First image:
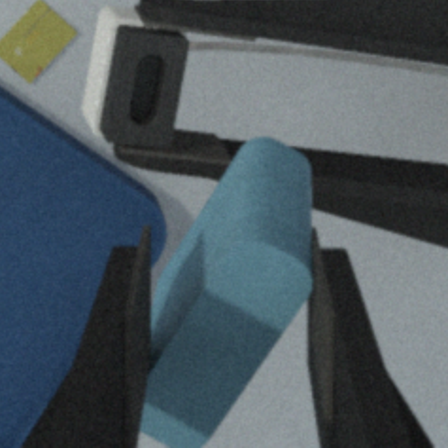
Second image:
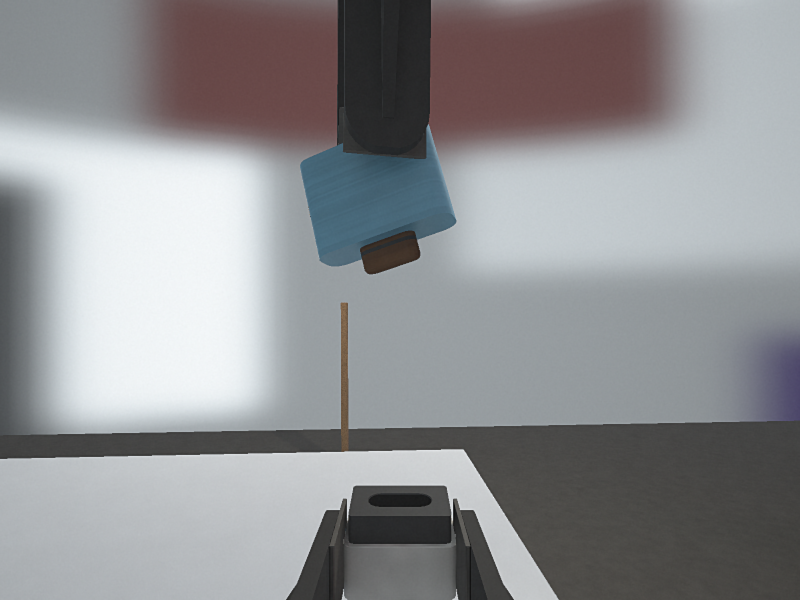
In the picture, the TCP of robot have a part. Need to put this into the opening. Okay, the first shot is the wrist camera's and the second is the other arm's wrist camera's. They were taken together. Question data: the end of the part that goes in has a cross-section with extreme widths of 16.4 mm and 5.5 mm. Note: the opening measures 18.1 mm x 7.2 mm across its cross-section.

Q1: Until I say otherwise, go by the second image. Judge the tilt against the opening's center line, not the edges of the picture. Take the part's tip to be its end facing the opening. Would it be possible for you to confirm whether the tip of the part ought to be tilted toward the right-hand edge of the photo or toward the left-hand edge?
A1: It ought to be tilted toward the left-hand edge.

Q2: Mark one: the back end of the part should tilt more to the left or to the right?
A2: right

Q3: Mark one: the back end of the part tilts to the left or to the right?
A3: left

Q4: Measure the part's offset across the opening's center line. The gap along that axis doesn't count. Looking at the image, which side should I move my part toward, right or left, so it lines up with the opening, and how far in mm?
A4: Right, 2 mm

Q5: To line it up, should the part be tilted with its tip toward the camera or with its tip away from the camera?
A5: Tilt it 21° with its tip away from the camera.

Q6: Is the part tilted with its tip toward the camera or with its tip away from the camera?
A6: It's tilted 21° with its tip toward the camera.

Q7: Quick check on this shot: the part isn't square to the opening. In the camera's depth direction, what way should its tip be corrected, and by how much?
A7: Away from the camera, 21°
